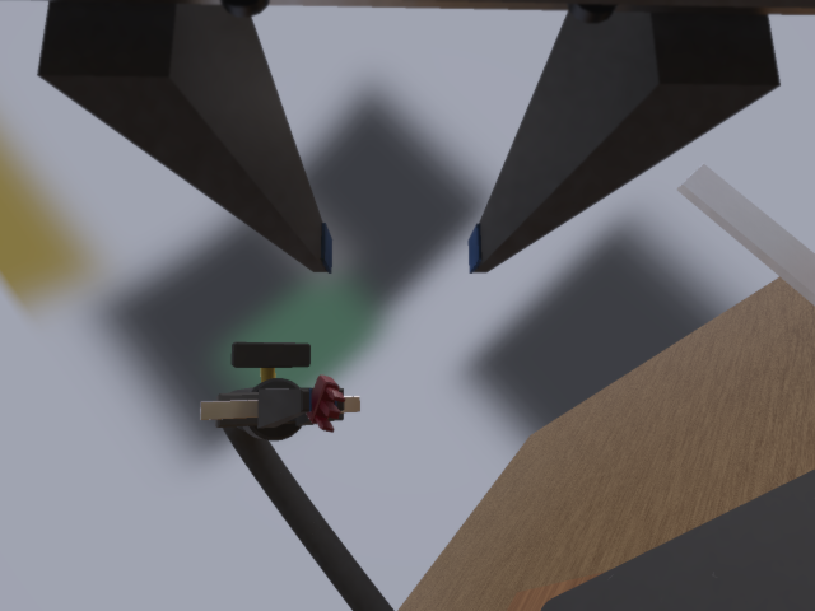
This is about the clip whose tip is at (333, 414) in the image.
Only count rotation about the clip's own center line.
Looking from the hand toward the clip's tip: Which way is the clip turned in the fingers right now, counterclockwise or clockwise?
counterclockwise
